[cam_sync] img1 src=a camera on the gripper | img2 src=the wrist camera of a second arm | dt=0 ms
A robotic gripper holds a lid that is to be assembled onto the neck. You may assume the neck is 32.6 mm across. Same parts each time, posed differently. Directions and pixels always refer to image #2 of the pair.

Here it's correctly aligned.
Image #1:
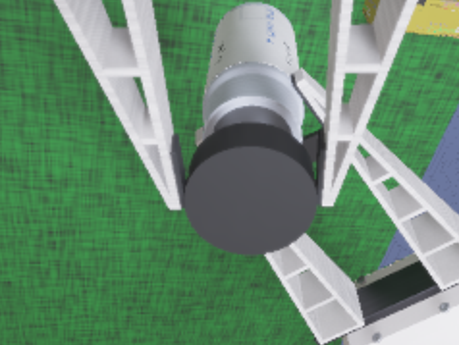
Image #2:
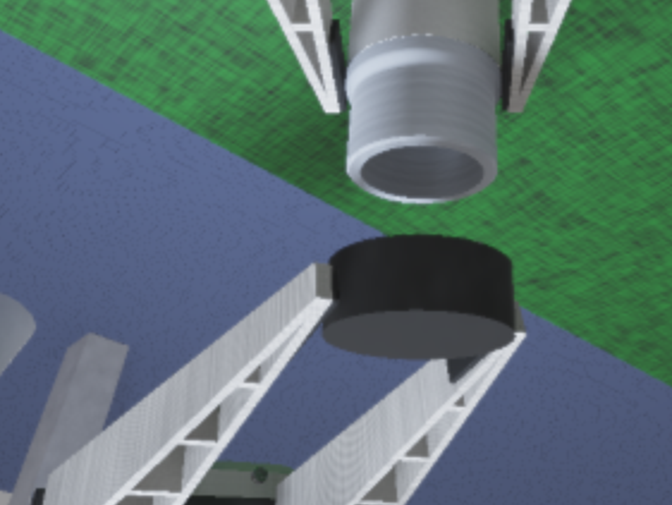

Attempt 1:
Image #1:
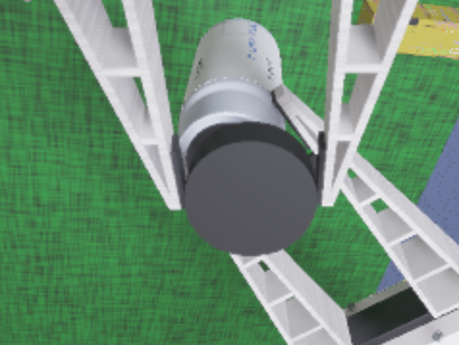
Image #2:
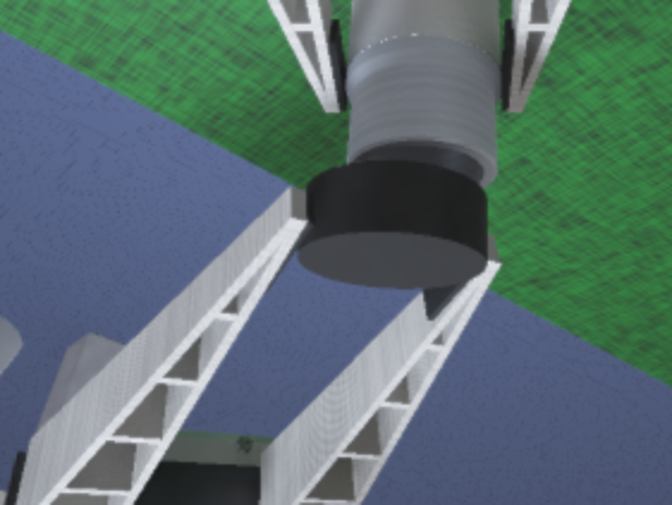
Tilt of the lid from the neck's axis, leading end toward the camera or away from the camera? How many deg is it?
Toward, 2.2°

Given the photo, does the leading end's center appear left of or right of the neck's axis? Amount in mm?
Left, 5.2 mm

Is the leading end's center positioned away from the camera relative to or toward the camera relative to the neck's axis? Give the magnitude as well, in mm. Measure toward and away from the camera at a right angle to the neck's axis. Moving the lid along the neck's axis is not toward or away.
Toward, 4.8 mm
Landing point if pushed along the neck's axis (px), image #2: (398, 163)

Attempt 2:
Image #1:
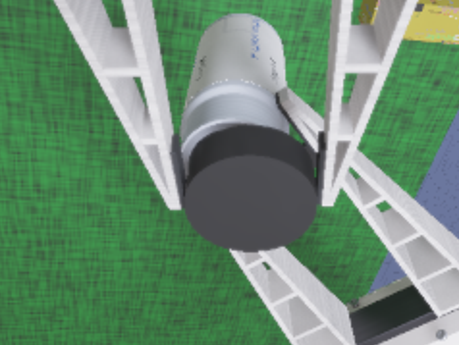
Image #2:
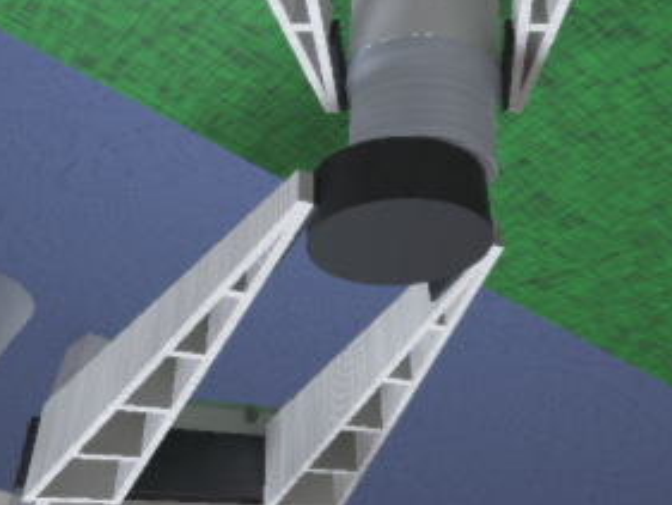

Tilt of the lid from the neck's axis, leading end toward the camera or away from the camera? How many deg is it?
Away, 6.6°

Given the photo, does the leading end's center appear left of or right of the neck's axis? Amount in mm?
Left, 5.0 mm

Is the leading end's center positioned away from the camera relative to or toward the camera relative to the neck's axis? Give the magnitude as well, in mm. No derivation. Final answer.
Toward, 2.8 mm
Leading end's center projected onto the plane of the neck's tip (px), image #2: (399, 167)
